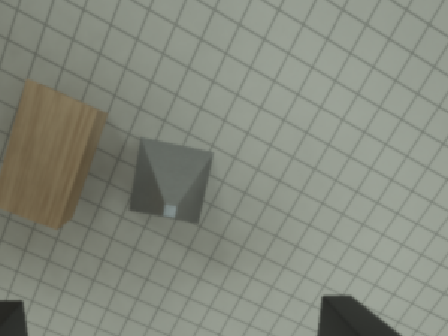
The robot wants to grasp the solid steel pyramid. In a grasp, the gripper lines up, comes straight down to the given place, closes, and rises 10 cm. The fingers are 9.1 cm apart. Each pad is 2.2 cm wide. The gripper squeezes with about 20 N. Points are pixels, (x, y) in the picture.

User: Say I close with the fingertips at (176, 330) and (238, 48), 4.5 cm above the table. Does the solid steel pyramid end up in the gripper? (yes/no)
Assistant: yes
